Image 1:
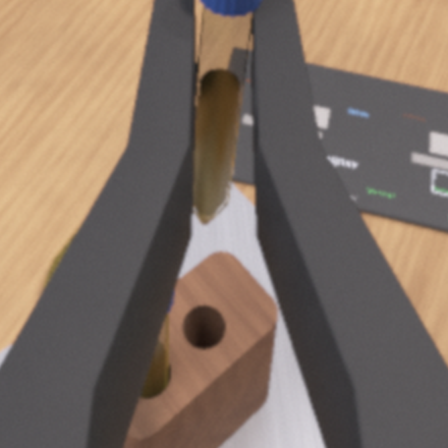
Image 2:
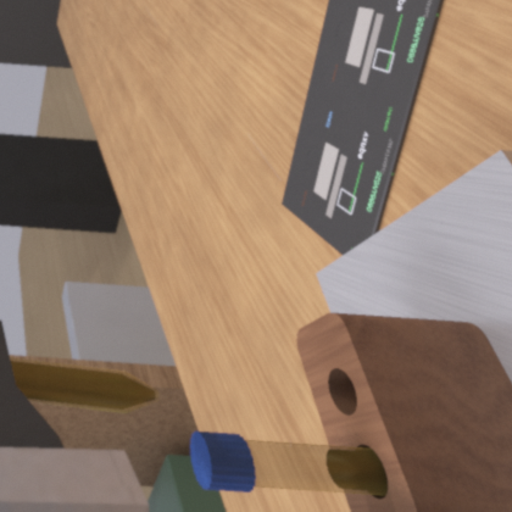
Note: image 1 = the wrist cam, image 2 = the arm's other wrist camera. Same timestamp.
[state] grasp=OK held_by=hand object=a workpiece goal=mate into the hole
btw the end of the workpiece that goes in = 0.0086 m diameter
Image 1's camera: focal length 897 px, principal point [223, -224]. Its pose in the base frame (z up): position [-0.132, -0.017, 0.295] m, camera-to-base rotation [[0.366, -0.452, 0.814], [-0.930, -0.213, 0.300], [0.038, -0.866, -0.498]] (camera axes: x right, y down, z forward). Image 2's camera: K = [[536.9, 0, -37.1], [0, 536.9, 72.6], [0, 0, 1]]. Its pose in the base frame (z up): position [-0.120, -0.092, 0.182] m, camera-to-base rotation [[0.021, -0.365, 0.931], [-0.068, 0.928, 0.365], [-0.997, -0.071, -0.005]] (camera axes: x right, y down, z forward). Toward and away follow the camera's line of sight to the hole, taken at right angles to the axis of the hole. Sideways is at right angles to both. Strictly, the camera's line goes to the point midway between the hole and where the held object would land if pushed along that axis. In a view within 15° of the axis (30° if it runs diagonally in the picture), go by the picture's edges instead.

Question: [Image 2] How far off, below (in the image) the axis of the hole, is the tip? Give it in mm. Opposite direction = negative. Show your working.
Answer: Tip at [157, 395], hole at [342, 391]
Gap along the axis ≈ 47.1 mm
Pushed straight in, it lands at [357, 409]
Its miss has a component of 17.4 px toward the bottom of the picture
Scale that way ≈ 5.03 px/mm
Offset = 17.4 / 5.03 = 3.5 mm
Answer: 3.5
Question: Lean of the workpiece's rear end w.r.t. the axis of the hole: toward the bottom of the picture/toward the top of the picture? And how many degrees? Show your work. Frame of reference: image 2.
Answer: Tip at [157, 395]
30 mm back along its center line: [30, 380]
If it were straight, that would be at [29, 386]
The difference has a component of 6.1 px toward the top of the picture
At about 4.93 px/mm, that's 6.1 / 4.93 = 1.2 mm
Its rear end leans asin(1.2 / 30) = 2° that way, so its tip points toward the bottom of the picture
Answer: 2° up
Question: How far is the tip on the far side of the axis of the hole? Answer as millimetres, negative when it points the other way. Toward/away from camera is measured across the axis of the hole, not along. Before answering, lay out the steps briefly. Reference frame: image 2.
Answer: Image 2: tip at [157, 395], hole at [342, 391]
Image 1: tip at [204, 220], hole at [204, 326]
Let g be the gap along the axis, d the offset away from image 2's camera, and s the offset downward in image 2
s ≈ 3.5 mm
In image 2 it looks 37.0 mm out along the axis: 0.83 g + 0.55 d - 0.01 s = 37.0
In image 1 it looks -0.9 mm across the axis (right is positive): -0.51 d - 0.86 s = -0.9
Solving: g = 47.4 mm, d = -4.1 mm
Answer: -4.1
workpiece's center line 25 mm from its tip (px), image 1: [214, 134]
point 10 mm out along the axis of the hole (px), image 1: [205, 301]
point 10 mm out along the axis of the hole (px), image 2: [301, 388]
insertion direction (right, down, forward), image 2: [1.00, 0.07, 0.01]
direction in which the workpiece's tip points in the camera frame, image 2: [0.99, 0.11, 0.00]
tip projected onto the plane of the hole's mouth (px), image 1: [198, 350]
